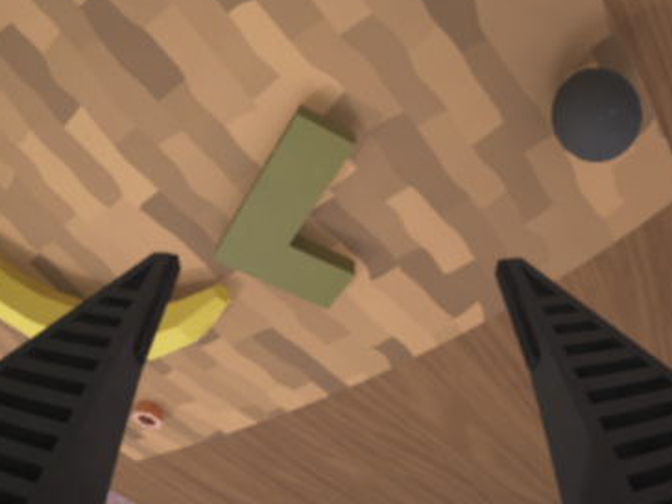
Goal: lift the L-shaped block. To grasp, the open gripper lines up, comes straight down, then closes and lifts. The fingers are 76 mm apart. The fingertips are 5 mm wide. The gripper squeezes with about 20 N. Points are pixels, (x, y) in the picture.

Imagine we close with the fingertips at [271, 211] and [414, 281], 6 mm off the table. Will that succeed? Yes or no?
No
